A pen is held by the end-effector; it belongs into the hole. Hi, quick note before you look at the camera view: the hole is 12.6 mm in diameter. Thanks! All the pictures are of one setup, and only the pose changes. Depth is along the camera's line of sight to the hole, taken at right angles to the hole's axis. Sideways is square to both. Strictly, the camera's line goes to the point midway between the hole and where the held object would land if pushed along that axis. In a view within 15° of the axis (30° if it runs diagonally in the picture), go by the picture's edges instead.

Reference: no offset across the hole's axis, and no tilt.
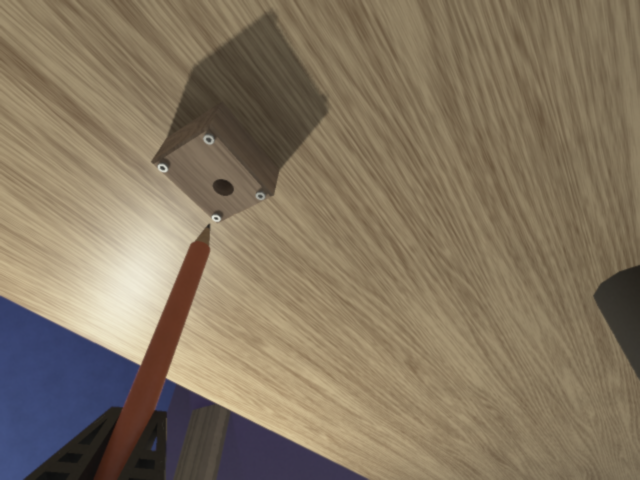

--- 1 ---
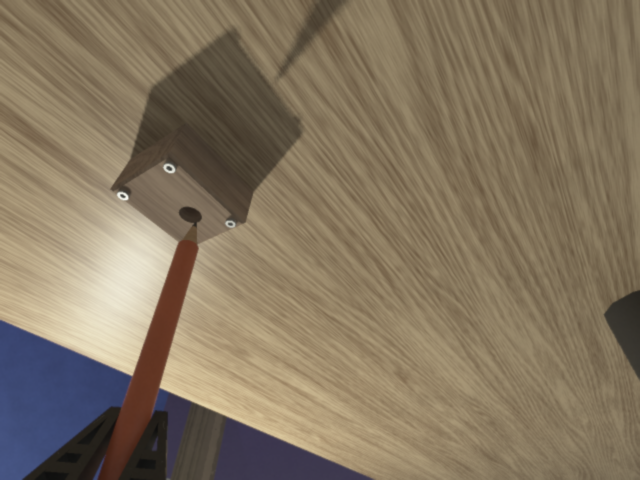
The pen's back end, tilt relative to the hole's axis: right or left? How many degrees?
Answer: 3 degrees right

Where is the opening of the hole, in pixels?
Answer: [190, 215]

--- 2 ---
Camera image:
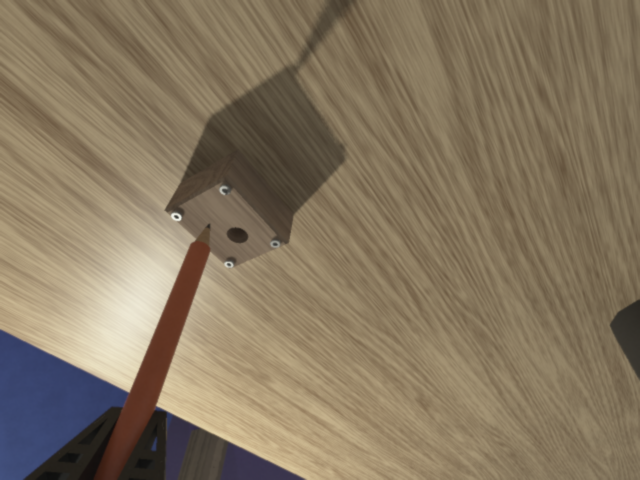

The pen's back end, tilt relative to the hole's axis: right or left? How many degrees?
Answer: 1 degree right

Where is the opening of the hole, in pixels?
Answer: [237, 235]

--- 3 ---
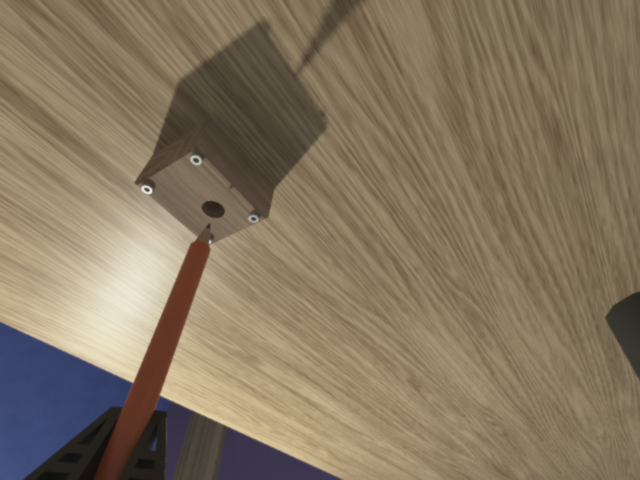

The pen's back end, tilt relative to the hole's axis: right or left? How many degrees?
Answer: 0 degrees

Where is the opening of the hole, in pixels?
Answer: [213, 209]

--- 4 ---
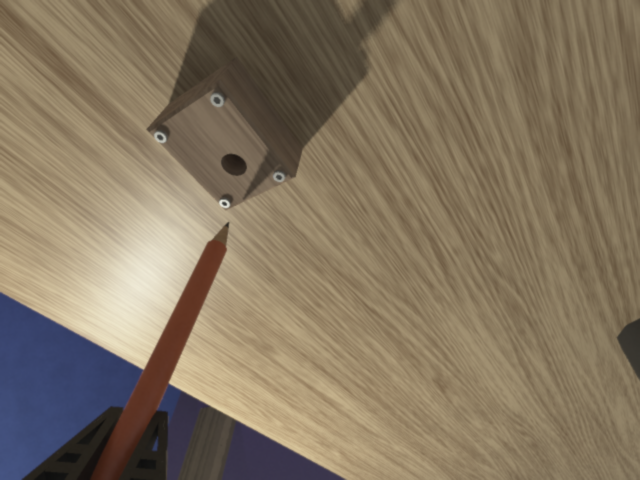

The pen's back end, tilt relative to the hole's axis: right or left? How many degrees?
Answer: 2 degrees left

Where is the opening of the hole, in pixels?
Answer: [233, 165]

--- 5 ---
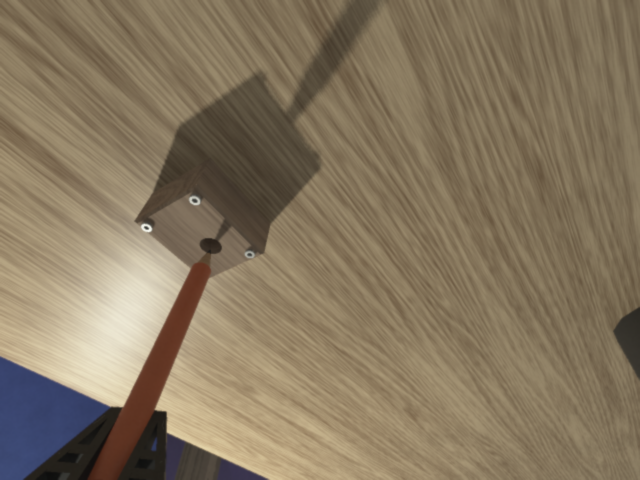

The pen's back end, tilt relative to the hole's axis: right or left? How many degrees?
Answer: 2 degrees left

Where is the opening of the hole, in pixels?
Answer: [210, 246]
